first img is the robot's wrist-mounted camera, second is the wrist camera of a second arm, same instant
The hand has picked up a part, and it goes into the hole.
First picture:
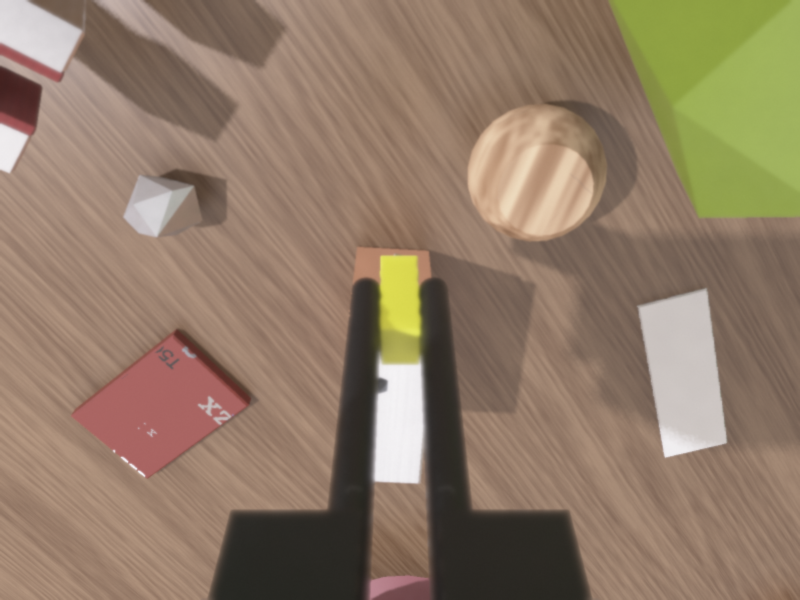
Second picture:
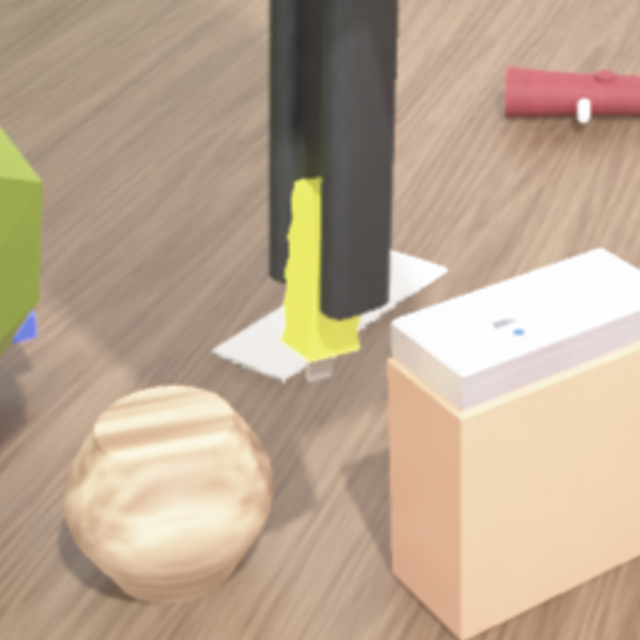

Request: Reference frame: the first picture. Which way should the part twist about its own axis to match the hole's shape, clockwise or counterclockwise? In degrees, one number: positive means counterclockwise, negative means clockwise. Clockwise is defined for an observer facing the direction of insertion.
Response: -4
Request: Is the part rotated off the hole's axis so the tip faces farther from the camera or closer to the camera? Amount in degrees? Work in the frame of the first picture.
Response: Closer, 8°
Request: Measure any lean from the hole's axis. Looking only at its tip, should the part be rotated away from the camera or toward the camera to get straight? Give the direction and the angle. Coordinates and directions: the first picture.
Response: Away from the camera, 8°
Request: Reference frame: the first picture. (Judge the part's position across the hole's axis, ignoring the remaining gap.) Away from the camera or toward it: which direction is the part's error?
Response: Toward the camera.
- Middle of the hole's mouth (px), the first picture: [382, 385]
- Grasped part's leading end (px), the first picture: [399, 261]
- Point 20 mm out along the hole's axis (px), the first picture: [381, 437]
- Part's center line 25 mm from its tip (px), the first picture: [400, 331]
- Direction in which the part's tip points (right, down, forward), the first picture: [-0.01, -0.57, 0.82]
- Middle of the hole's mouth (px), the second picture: [503, 322]
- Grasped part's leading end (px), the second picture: [316, 376]
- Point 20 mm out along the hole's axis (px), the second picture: [504, 207]
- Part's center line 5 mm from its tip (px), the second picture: [319, 345]
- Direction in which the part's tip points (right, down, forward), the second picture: [-0.10, 0.96, 0.26]
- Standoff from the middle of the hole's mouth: 0.9 mm
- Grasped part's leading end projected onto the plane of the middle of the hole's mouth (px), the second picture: [317, 382]
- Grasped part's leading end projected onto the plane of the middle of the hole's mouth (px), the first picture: [399, 259]
